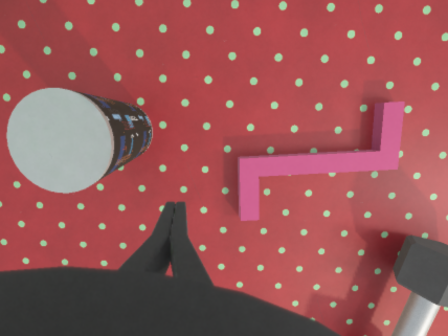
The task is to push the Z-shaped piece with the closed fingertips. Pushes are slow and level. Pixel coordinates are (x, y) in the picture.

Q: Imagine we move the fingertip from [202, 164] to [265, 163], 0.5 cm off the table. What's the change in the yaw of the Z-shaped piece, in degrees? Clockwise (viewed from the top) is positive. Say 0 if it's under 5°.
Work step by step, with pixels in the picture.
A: In the picture, it goes mostly right.
The center of mass is at [315, 162].
The push's line passes through the center of mass.
Pushing right, through the center of mass, slides it with almost no turn.
Answer: 0
